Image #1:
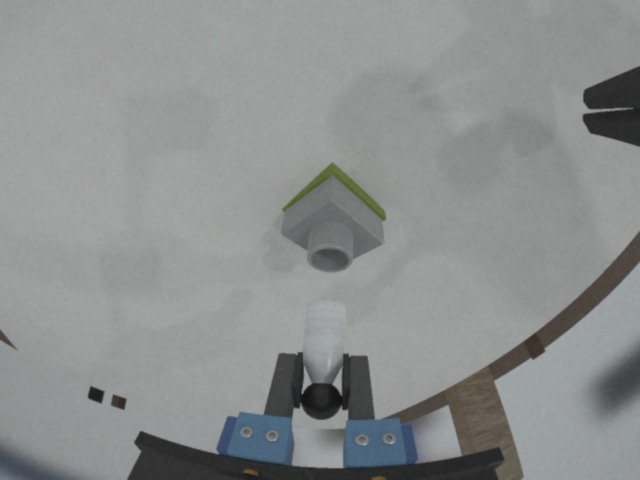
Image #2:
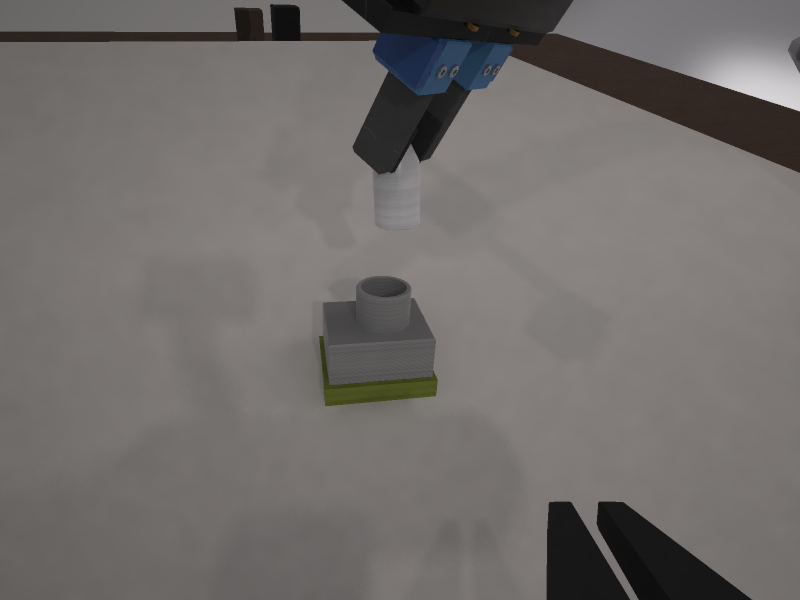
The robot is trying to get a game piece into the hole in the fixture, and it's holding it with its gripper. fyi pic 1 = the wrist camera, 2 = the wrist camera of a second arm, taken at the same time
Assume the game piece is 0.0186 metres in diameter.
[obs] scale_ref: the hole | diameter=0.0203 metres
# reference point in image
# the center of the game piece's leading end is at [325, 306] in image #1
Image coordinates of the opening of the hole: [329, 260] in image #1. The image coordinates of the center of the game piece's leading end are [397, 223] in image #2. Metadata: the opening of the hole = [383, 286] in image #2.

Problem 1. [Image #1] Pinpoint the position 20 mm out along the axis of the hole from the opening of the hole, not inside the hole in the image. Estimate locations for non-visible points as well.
[327, 293]

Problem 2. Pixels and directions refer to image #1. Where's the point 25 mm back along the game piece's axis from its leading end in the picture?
[323, 360]

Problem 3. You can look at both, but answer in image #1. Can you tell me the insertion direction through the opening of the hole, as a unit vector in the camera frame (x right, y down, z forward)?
[0.07, -0.76, 0.64]

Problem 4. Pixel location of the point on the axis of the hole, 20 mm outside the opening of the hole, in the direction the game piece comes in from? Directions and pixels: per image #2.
[385, 244]

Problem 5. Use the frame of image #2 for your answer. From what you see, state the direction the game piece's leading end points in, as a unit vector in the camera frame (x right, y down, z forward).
[0.02, 0.90, 0.43]

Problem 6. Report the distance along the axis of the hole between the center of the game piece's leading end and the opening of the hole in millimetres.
30 mm

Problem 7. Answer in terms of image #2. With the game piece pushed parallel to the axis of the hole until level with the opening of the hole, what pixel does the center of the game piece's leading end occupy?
[394, 289]

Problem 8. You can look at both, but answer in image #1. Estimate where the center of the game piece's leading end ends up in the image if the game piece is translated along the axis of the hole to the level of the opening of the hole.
[328, 254]

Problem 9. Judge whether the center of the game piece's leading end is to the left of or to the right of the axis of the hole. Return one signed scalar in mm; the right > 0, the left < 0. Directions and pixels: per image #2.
+4

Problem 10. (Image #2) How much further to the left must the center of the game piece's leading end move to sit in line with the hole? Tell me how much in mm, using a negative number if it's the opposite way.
+4

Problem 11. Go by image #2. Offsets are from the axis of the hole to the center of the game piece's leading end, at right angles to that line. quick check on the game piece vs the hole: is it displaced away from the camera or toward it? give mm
toward the camera, 2 mm

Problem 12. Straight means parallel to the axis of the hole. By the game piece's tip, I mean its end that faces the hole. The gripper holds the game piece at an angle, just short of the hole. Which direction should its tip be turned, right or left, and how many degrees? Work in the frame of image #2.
Left, 4 degrees

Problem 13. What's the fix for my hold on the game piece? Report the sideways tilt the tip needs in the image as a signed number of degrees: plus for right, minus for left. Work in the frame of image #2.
-4°

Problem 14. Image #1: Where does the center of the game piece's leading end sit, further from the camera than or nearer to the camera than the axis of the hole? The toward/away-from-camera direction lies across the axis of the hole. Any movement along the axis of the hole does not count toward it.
nearer

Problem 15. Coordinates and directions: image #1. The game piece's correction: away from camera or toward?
Away from the camera.
